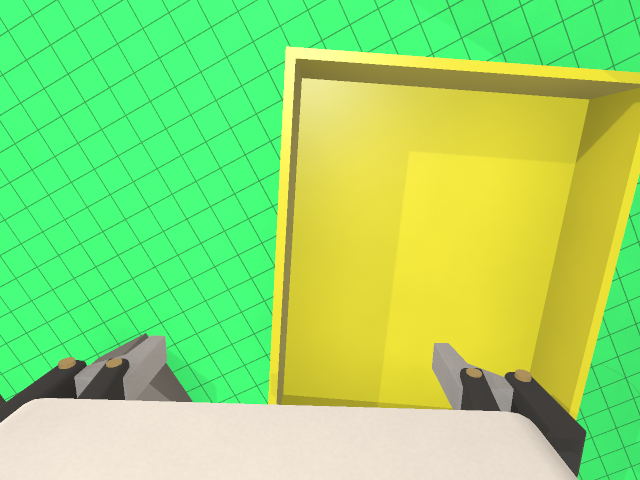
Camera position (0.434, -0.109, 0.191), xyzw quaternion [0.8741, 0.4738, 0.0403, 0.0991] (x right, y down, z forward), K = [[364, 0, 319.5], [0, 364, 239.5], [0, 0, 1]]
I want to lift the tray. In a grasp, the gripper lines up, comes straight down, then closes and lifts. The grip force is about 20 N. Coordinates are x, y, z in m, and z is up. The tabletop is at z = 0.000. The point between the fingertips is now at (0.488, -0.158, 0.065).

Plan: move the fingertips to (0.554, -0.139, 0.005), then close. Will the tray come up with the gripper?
No

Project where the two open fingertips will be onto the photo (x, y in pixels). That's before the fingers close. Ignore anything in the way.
(309, 370) and (490, 375)

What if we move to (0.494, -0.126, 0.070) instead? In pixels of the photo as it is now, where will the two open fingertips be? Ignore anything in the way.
(240, 326) and (525, 333)

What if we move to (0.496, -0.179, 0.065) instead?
(138, 392) and (396, 399)
